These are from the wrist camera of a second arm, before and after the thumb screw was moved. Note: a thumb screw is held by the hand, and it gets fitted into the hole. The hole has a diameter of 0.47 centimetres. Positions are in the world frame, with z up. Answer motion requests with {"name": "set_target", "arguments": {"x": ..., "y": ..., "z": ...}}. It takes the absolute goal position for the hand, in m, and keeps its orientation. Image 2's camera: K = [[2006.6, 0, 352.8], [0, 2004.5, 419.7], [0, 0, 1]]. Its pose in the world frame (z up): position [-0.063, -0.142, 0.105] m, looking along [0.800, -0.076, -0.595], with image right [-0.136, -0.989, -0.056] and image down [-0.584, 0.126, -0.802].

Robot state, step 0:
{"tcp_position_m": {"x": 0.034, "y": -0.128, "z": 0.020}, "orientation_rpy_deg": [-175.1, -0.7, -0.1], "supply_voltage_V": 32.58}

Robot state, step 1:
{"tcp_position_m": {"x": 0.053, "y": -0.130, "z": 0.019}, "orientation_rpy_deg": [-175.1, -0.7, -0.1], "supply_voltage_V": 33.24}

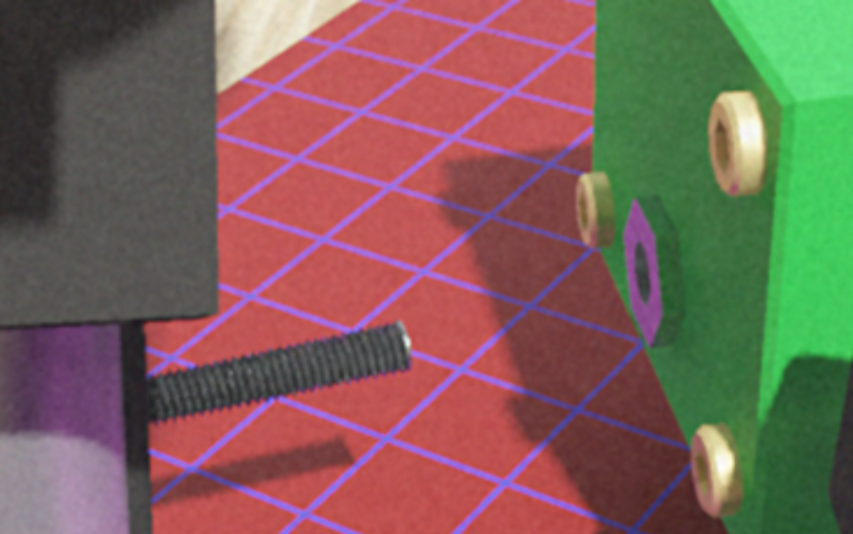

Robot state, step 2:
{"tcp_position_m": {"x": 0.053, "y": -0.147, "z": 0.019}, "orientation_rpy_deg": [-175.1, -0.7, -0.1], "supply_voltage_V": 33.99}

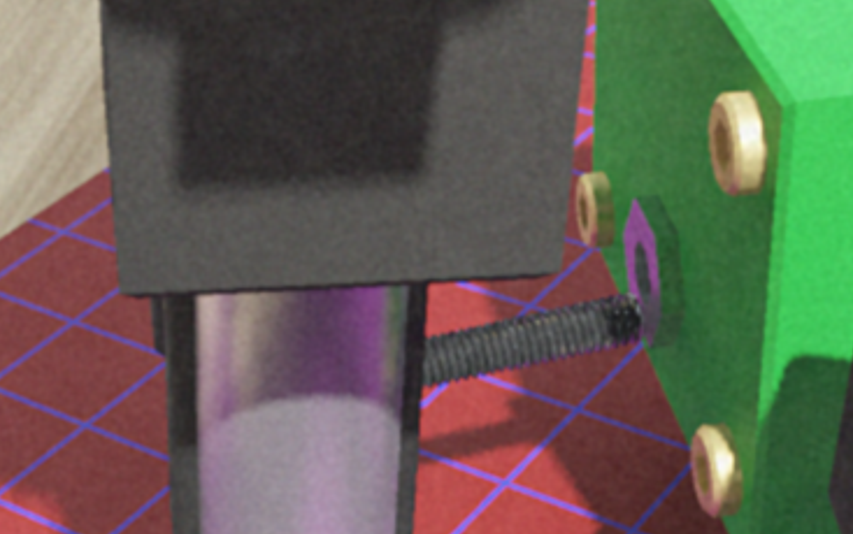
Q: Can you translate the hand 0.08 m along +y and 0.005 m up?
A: {"name": "set_target", "arguments": {"x": 0.053, "y": -0.067, "z": 0.024}}

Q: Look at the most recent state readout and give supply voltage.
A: 33.99 V
